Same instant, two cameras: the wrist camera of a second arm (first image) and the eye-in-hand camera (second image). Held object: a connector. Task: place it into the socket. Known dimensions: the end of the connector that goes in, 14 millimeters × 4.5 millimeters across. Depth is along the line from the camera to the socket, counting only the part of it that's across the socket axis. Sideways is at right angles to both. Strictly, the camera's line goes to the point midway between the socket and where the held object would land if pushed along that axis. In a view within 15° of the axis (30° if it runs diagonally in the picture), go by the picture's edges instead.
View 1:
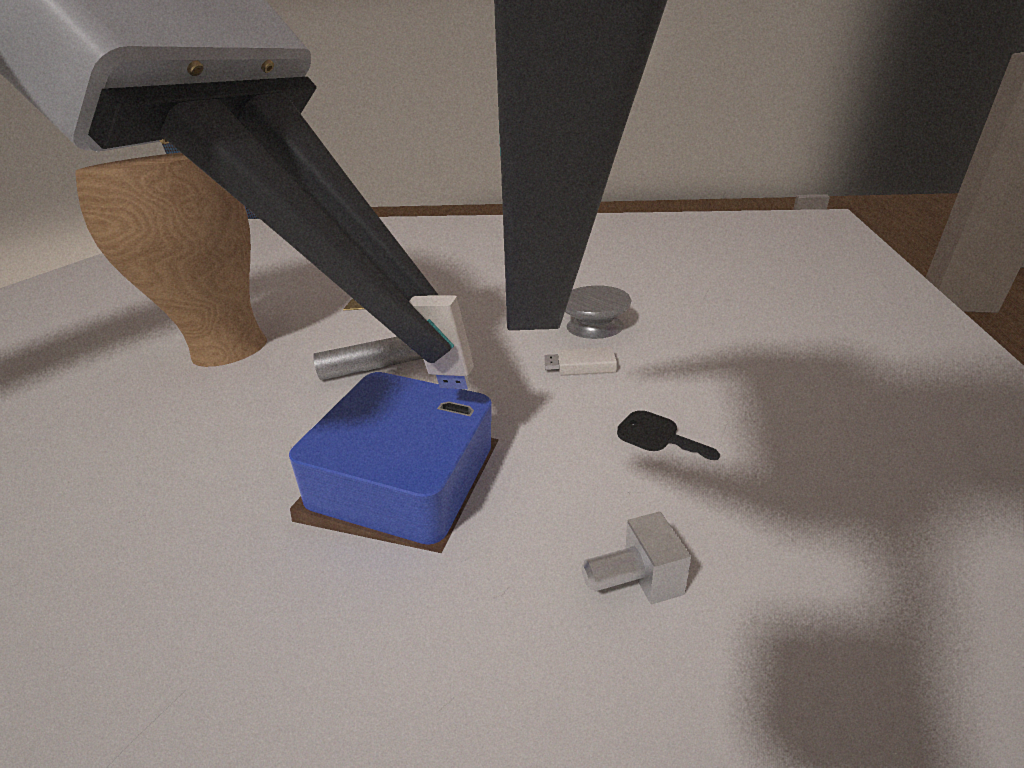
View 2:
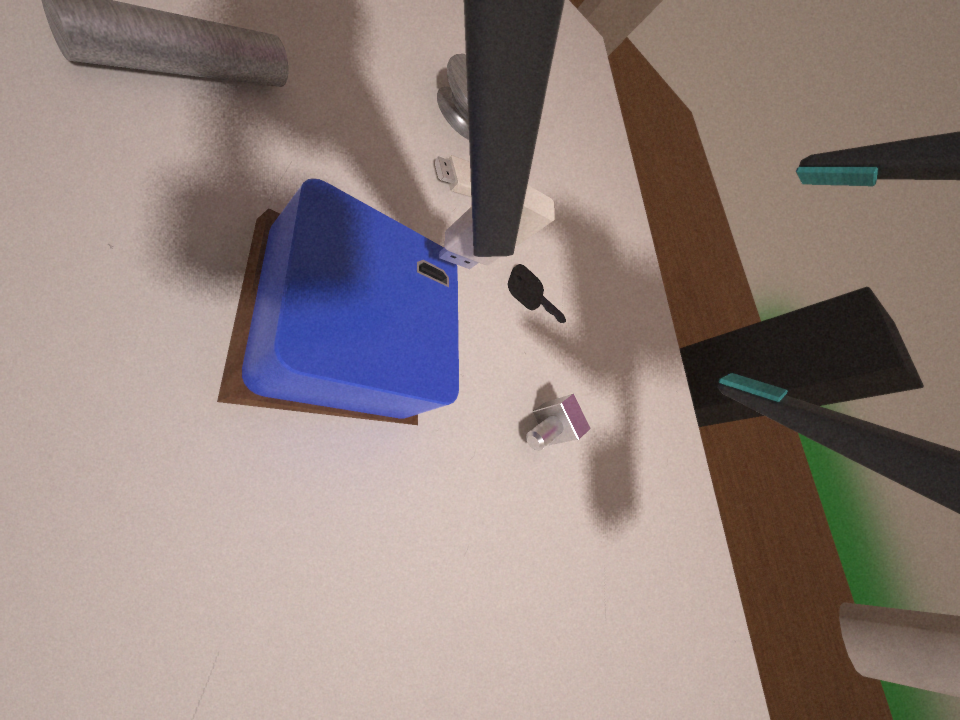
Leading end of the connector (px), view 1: (455, 385)
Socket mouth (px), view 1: (456, 408)
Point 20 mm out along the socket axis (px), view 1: (455, 372)
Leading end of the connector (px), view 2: (454, 259)
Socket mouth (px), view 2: (433, 272)
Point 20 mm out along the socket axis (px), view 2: (466, 250)
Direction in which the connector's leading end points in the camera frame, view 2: [-0.58, 0.22, 0.79]
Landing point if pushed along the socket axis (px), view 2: (433, 273)
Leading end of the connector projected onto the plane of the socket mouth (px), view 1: (456, 408)
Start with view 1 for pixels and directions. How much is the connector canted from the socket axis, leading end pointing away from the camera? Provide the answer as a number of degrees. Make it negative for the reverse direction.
+1
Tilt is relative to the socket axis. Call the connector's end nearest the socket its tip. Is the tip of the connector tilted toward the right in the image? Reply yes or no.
yes
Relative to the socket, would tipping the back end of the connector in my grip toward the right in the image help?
Yes
